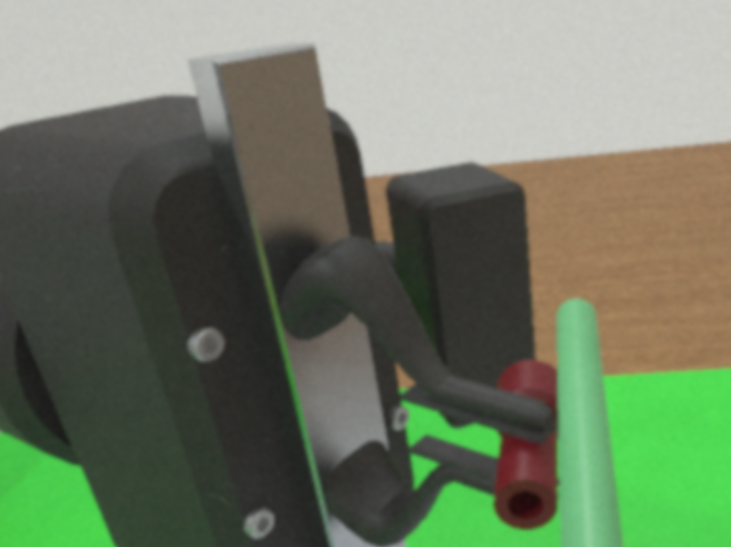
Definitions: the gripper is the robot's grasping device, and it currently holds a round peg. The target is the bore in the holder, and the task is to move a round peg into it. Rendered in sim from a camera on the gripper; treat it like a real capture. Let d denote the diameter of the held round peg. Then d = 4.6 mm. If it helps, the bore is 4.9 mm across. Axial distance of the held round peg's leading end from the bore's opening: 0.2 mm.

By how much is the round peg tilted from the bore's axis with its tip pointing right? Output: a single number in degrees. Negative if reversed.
0
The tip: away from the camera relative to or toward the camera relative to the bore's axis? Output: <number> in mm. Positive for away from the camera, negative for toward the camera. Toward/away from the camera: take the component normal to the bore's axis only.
-28.5
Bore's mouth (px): x=525, y=505
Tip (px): x=576, y=316
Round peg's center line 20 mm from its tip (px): x=583, y=414
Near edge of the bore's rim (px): x=525, y=491
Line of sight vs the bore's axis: 40 degrees
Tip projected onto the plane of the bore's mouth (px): x=576, y=315
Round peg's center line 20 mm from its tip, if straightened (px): x=581, y=410
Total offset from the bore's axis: 29.1 mm
